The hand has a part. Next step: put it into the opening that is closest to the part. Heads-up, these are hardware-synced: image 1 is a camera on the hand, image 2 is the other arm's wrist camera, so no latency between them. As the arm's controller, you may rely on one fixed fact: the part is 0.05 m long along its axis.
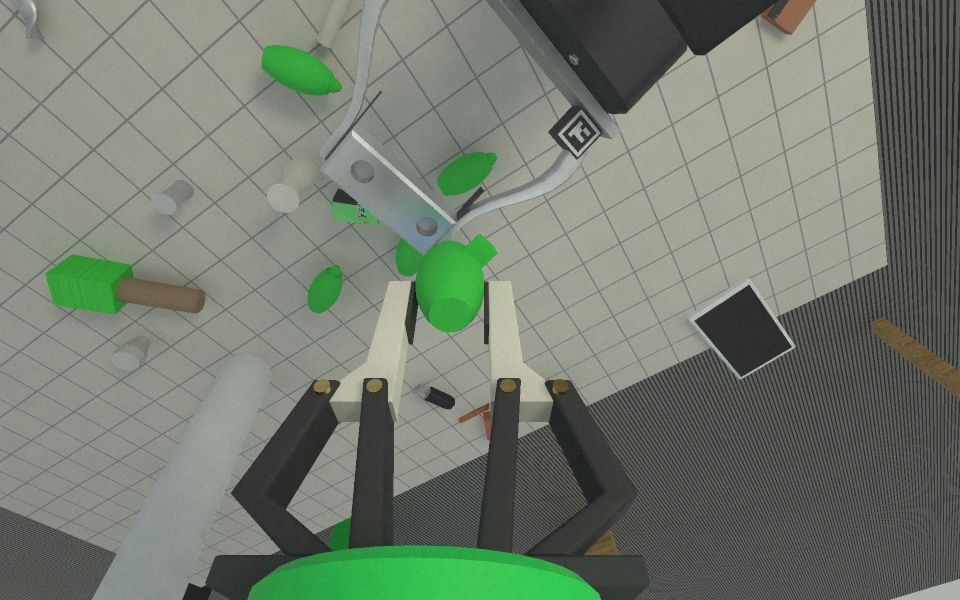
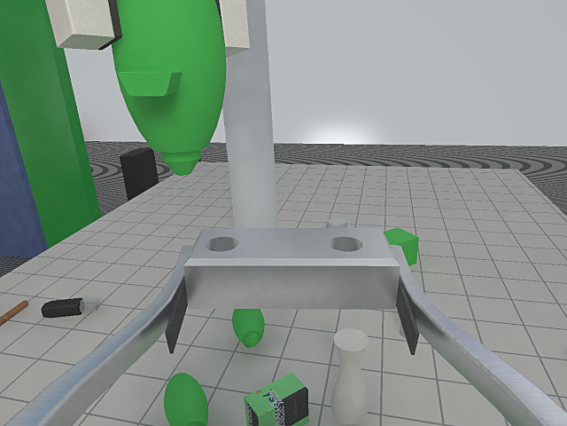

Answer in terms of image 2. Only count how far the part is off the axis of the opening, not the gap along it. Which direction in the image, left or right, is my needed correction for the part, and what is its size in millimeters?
Right, 9.1 mm

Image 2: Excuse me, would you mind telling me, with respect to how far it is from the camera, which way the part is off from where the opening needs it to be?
Too near the camera
